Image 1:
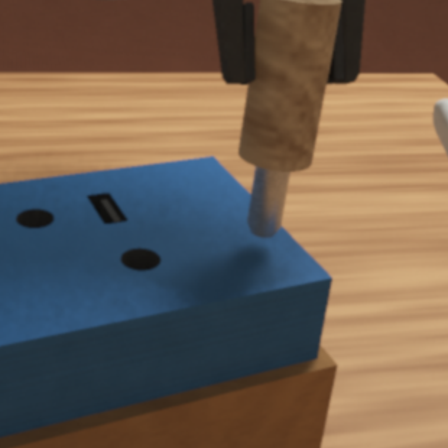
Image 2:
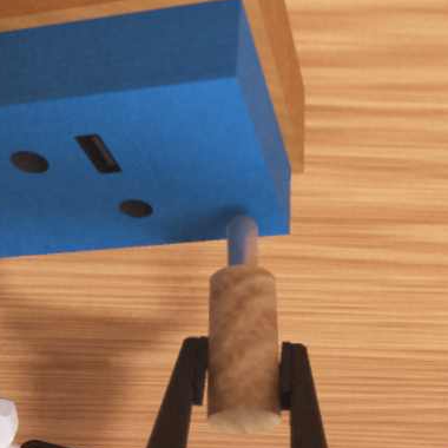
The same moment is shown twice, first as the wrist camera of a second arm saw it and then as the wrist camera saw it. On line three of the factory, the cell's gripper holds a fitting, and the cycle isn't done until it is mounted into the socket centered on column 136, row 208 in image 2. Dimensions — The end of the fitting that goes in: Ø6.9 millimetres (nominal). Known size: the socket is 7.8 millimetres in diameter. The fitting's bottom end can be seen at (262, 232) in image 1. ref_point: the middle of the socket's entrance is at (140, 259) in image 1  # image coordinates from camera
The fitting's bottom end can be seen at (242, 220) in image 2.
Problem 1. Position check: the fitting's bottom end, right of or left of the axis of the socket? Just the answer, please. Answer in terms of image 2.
Right
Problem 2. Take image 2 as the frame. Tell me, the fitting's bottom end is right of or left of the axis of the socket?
Right
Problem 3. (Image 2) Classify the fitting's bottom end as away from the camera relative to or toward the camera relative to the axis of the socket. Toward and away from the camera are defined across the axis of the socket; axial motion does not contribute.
Toward
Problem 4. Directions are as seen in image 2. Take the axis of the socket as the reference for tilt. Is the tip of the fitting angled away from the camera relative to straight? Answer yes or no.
yes
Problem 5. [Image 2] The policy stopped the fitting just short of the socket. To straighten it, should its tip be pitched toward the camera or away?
Its tip should be pitched toward the camera.
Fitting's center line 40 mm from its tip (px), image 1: (294, 36)
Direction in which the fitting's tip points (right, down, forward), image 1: [-0.11, 0.92, 0.37]
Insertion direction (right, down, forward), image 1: [-0.07, 0.89, 0.45]
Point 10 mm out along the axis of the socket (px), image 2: (131, 246)
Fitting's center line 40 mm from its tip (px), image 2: (243, 385)
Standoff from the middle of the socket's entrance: 3.7 mm
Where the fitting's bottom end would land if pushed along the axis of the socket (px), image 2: (242, 207)
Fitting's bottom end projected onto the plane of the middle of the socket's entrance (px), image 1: (260, 247)
